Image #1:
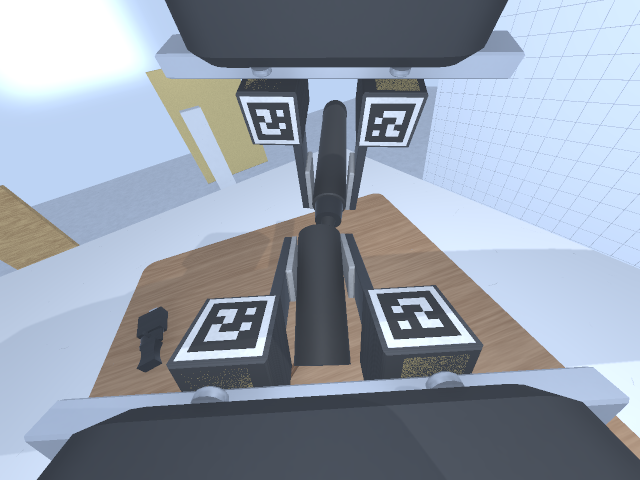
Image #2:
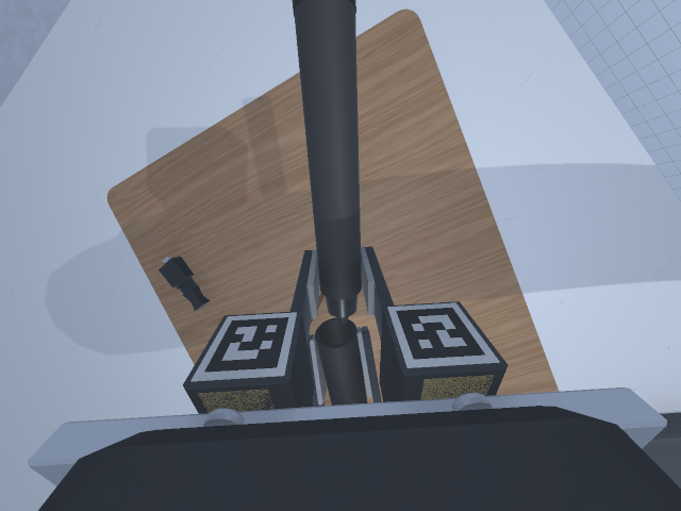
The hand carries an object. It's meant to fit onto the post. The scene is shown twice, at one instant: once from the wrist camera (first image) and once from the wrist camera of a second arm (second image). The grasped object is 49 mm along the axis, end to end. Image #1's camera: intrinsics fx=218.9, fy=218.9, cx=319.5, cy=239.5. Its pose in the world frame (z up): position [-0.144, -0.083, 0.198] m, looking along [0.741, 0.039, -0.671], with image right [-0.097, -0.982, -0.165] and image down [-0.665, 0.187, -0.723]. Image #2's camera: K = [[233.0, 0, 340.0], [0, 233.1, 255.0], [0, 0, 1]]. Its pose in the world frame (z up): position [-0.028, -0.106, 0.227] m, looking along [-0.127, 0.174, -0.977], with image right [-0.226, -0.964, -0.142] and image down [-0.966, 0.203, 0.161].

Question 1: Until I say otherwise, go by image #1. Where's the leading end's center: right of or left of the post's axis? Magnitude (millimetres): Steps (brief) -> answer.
Leading end at (319,235), post at (327,231)
Gap along the axis ≈ 3.9 mm
Pushed straight on, it lands at (319,228)
Its miss has a component of 7.7 px left
Scale that way ≈ 2.21 px/mm
Offset = 7.7 / 2.21 = 3.5 mm
Answer: left, 3.5 mm
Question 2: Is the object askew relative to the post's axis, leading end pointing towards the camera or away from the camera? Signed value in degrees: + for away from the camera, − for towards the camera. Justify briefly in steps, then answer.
If it were straight, the object would be seen about 55° from end-on
It's seen about 58° from end-on
Its tail end leans 58 - 55 = 3° away from the camera, so its leading end points towards the camera
Answer: -3
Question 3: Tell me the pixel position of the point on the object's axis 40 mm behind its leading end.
(321,333)
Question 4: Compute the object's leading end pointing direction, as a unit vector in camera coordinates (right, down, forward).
[-0.02, -0.86, 0.51]
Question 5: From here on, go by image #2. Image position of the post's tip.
(342,320)
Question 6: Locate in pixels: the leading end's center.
(335,331)
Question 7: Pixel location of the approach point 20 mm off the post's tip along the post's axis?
(345,356)
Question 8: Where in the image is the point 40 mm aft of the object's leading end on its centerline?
(347,391)
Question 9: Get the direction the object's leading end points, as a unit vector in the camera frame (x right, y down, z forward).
[-0.14, -0.90, -0.42]
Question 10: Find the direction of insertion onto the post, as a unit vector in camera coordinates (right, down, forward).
[-0.05, -0.93, -0.36]
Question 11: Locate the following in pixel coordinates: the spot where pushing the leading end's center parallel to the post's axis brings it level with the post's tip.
(335,323)
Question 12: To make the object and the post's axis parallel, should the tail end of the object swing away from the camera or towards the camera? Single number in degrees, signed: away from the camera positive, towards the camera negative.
-3
